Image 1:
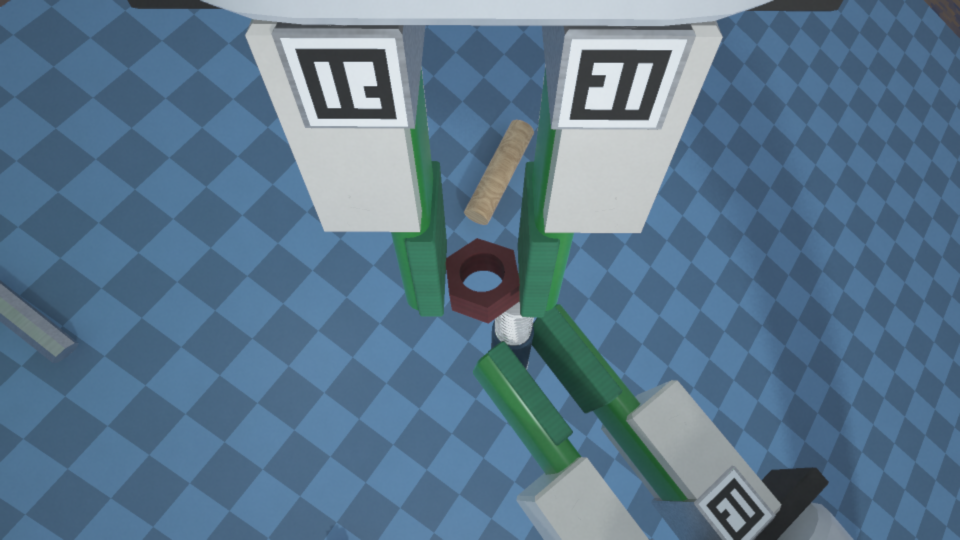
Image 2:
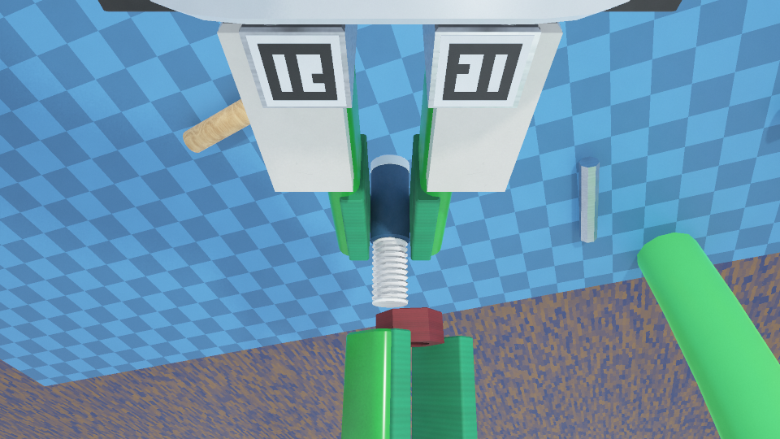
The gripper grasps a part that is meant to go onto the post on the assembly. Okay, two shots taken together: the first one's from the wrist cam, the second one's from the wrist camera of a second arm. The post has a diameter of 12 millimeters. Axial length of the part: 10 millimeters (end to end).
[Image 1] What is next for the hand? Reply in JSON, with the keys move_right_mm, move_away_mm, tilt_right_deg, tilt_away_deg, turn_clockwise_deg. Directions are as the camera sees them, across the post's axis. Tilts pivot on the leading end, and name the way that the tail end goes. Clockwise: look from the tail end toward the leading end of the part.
{"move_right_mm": 9.8, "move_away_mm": -1.6, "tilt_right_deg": 2, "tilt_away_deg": 1, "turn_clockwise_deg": 0}
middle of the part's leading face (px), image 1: [483, 289]
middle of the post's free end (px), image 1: [516, 298]
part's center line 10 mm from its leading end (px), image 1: [482, 271]
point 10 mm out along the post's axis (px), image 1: [518, 281]
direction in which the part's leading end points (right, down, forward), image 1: [0.03, 0.50, 0.86]
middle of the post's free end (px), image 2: [389, 304]
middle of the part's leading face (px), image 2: [408, 312]
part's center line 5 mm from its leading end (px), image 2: [409, 328]
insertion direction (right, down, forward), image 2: [0.00, -0.93, 0.38]
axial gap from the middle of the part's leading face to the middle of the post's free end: 1.4 mm
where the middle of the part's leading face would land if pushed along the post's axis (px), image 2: [408, 308]
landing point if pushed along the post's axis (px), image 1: [483, 291]
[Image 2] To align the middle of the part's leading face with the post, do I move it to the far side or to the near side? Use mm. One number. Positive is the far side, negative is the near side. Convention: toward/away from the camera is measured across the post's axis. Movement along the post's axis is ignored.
-7.8
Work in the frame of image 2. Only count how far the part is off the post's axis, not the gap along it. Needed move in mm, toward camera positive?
7.8 mm
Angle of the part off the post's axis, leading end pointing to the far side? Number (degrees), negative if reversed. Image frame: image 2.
-1
